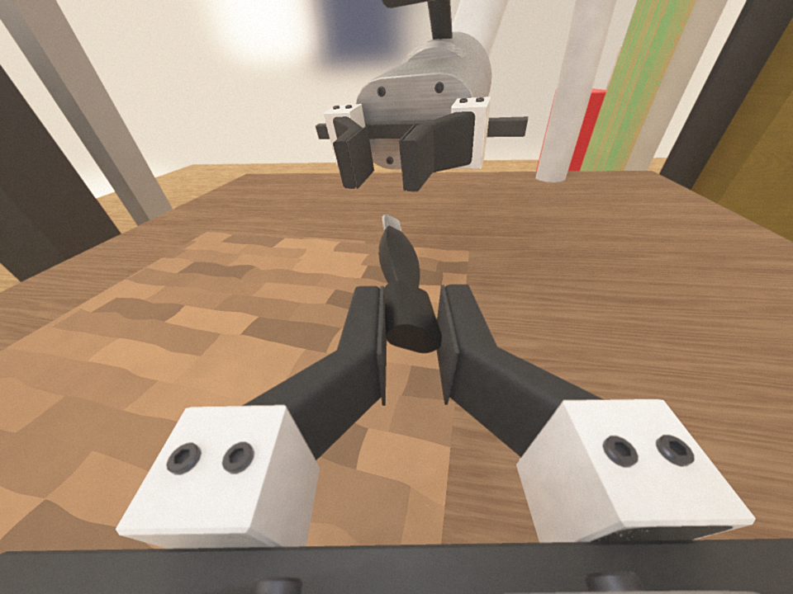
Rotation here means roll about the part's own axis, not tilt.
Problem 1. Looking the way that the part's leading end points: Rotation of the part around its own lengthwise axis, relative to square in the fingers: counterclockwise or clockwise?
clockwise
